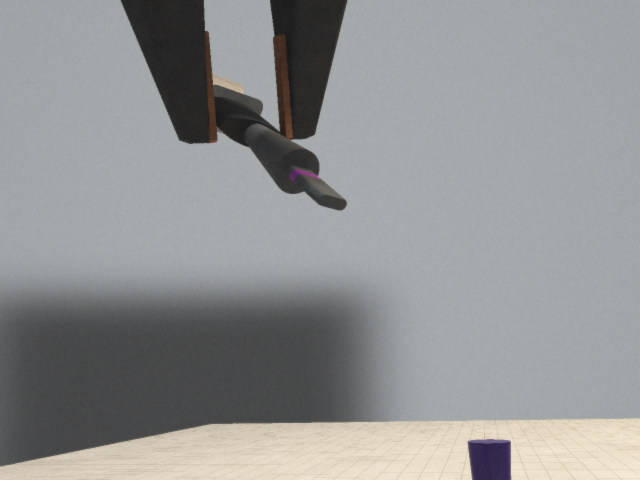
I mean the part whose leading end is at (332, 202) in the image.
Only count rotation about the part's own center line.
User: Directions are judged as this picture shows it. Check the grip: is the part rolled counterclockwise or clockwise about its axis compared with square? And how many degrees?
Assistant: clockwise, 18 deg
